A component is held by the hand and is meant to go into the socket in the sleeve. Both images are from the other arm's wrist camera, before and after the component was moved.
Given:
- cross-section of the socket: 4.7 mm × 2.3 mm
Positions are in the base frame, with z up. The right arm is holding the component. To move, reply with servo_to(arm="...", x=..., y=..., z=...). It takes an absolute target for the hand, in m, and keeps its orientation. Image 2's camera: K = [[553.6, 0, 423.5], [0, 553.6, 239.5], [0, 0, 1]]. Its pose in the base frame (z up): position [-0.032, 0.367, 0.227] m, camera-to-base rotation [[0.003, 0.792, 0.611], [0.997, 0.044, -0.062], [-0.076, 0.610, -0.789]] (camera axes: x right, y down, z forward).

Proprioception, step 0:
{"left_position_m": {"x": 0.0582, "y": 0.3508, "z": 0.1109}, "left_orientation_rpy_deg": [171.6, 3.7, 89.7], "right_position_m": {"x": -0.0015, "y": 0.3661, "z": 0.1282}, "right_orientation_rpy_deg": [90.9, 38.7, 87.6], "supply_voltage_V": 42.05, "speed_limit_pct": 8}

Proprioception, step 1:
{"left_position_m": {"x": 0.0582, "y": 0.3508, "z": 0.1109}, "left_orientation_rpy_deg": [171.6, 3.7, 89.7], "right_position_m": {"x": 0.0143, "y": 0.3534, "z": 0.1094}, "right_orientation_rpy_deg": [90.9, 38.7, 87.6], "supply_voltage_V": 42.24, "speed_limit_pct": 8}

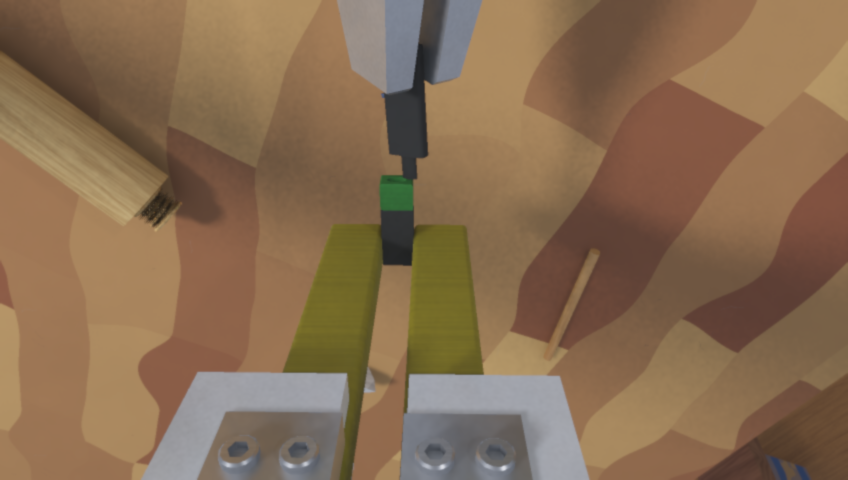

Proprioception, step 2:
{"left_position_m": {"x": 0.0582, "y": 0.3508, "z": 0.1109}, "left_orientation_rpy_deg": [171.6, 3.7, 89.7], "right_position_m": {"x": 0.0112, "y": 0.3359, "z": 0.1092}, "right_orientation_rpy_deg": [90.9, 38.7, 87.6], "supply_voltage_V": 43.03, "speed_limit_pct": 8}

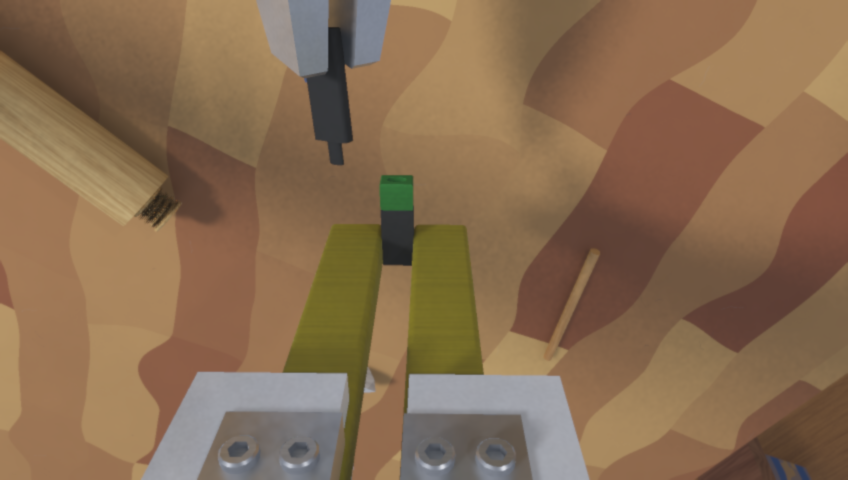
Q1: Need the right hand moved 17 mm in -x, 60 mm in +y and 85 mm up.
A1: servo_to(arm="right", x=-0.0058, y=0.3959, z=0.1942)
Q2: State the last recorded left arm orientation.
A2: [171.6, 3.7, 89.7]
